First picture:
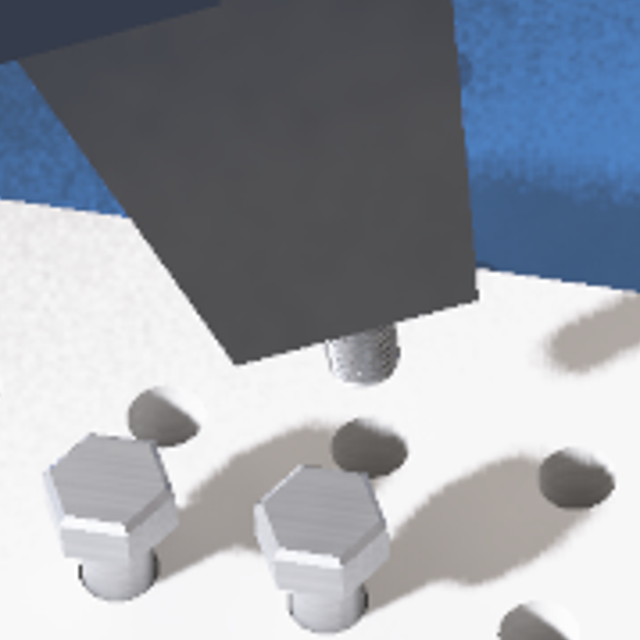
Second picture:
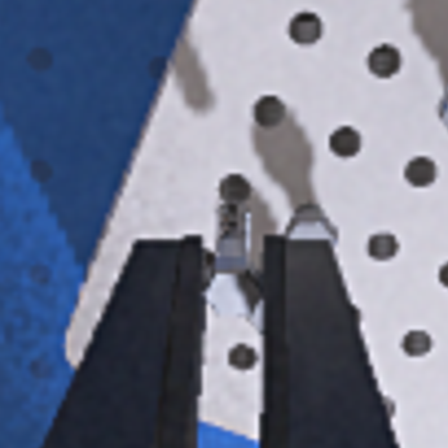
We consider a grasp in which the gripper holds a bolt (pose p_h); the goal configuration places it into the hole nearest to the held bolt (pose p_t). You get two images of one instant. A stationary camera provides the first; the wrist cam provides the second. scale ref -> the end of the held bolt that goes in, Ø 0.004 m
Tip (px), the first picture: [364, 359]
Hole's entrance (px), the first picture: [370, 447]
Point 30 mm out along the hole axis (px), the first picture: [345, 87]
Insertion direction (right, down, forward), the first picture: [0.00, 0.62, 0.78]
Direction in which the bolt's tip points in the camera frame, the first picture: [0.08, 0.58, 0.81]
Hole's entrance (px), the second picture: [234, 189]
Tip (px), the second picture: [233, 213]
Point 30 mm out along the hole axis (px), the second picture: [224, 292]
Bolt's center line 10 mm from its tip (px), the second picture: [232, 253]
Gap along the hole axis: 7.8 mm
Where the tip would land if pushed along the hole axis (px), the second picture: [235, 189]
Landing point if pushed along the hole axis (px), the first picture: [370, 448]
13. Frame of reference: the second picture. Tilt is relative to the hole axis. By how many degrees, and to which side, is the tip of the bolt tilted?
2.4° to the left
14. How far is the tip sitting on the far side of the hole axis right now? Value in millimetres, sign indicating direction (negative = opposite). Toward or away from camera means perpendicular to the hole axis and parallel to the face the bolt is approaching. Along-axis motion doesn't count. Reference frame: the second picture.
0.0
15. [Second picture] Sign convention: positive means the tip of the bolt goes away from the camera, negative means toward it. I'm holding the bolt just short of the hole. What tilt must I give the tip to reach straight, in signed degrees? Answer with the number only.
4.9
